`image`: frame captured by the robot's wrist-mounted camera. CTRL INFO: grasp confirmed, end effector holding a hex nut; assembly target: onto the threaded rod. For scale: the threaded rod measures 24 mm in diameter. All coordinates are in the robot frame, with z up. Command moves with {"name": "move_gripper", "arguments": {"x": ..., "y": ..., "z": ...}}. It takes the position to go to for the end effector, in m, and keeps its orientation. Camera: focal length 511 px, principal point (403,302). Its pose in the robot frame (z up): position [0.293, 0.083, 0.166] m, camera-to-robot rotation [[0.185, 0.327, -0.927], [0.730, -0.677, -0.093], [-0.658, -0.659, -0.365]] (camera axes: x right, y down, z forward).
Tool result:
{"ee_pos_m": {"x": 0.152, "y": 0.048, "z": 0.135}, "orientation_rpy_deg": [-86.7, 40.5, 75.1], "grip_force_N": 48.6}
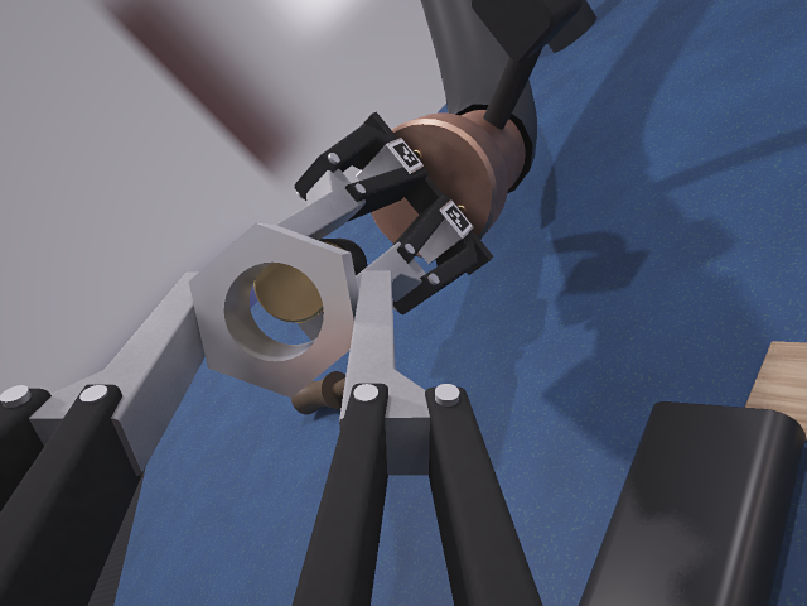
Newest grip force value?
48.6 N
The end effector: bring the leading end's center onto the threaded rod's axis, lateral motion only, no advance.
{"name": "move_gripper", "arguments": {"x": 0.151, "y": 0.051, "z": 0.139}}
